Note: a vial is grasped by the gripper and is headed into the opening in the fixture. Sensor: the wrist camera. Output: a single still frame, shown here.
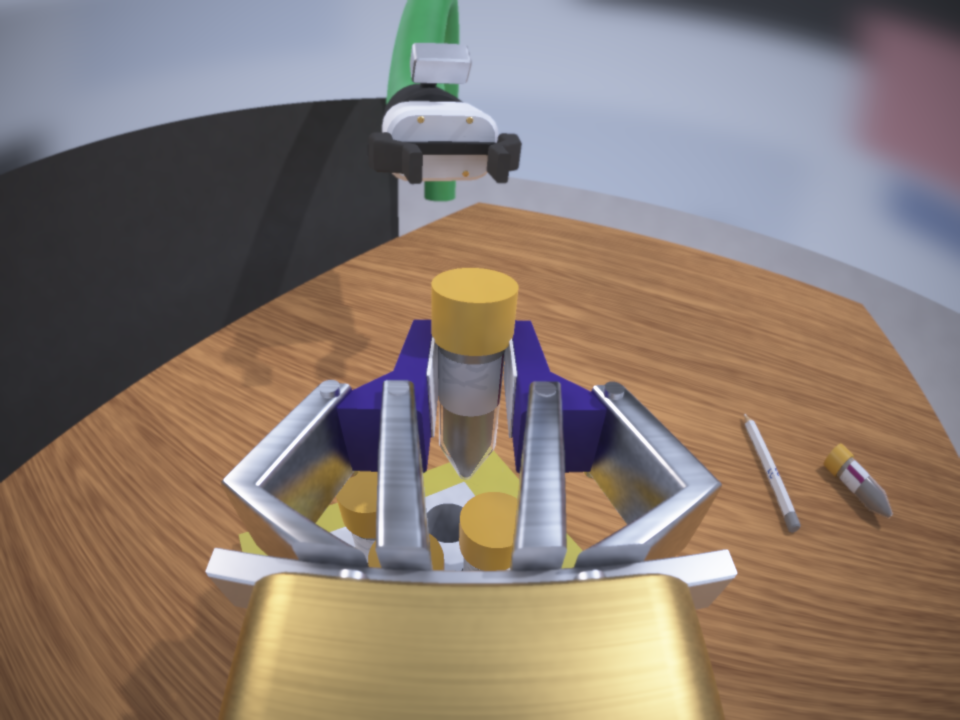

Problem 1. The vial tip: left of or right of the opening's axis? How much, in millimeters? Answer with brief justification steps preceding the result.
Tip at (465, 474), opening at (448, 522)
Gap along the axis ≈ 35.7 mm
Pushed straight in, it lands at (463, 533)
Its miss has a component of 14.9 px right
Scale that way ≈ 2.49 px/mm
Offset = 14.9 / 2.49 = 6.0 mm
So: right, 6.0 mm
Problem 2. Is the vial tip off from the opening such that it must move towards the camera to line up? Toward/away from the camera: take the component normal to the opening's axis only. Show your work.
Tip at (465, 474), opening at (448, 522)
Gap along the axis ≈ 35.7 mm
Pushed straight in, it lands at (463, 533)
Its miss has a component of 10.2 px towards the camera
Scale that way ≈ 1.99 px/mm
Offset = 10.2 / 1.99 = 5.1 mm
So: no
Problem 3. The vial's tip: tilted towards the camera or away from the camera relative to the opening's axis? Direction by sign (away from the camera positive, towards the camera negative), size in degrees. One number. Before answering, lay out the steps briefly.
If it were straight, the vial would be seen about 42° from end-on
It's seen about 42° from end-on
Its top leans 42 - 42 = 0°
So: 0
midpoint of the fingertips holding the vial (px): (471, 349)
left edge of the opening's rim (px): (423, 521)
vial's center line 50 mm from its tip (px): (471, 350)
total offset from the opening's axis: 7.9 mm
